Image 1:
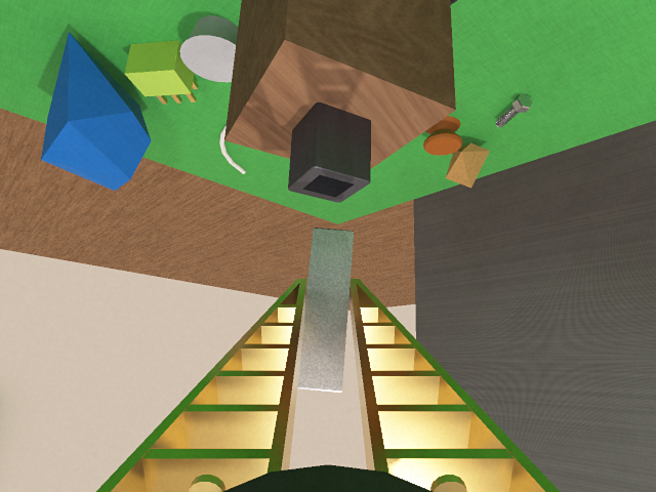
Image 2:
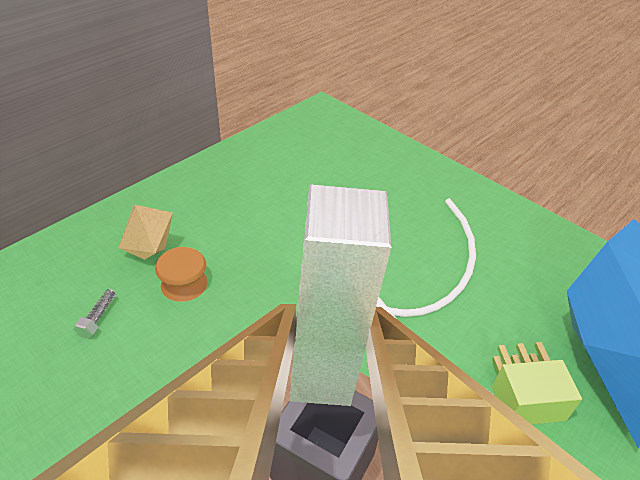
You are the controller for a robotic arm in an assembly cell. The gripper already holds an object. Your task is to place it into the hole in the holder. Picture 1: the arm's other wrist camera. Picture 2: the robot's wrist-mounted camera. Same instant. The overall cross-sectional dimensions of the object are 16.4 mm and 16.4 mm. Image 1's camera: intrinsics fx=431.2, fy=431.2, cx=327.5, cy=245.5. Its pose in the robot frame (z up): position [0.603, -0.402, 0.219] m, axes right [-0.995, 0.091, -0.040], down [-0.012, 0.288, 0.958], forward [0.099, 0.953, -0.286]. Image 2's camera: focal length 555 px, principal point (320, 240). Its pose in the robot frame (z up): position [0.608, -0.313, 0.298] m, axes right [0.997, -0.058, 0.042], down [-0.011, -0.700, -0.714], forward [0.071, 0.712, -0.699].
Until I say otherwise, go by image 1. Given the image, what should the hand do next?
Tilt the object's tail end 3° to the right, pivoting on its tip. Roll it 28° clockwise, as seen from its tail end. Shift the object 3 mm to the left and 2 mm nearer to the camera. Then push it straight in.
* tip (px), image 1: (333, 235)
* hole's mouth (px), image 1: (328, 186)
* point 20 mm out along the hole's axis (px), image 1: (326, 230)
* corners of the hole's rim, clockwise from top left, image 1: (302, 189), (319, 174), (354, 184), (335, 197)
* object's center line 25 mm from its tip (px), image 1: (328, 293)
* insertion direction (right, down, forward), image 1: [0.04, -0.96, 0.29]
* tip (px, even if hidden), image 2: (320, 377)
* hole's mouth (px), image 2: (327, 420)
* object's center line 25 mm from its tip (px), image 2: (329, 323)
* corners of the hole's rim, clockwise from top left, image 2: (317, 387), (364, 412), (338, 458), (289, 429)
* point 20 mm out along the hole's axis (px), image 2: (331, 385)
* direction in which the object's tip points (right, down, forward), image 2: [-0.09, 0.70, 0.70]
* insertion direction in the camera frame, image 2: [-0.04, 0.71, 0.70]
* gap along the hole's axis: 21 mm
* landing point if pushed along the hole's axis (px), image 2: (317, 415)
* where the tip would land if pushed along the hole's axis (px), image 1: (335, 188)

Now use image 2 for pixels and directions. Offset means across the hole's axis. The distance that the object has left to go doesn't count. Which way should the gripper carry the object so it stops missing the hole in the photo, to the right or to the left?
It should carry it to the right.

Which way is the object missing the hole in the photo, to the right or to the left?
It's missing it to the left.
